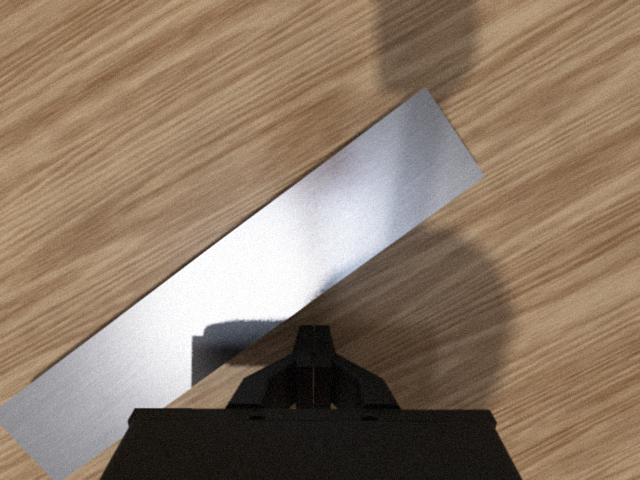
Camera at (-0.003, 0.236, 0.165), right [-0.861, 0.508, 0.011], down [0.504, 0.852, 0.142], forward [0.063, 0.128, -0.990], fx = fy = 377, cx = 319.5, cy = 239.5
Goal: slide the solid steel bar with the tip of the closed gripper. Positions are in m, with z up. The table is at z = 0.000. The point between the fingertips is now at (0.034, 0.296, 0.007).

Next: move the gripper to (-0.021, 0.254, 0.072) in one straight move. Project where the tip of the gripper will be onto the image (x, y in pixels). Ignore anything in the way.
(416, 211)

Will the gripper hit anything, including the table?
No

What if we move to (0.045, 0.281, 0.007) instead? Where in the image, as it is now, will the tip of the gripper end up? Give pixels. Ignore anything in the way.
(274, 331)

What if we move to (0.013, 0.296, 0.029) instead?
(359, 344)

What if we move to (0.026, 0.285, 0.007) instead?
(316, 318)
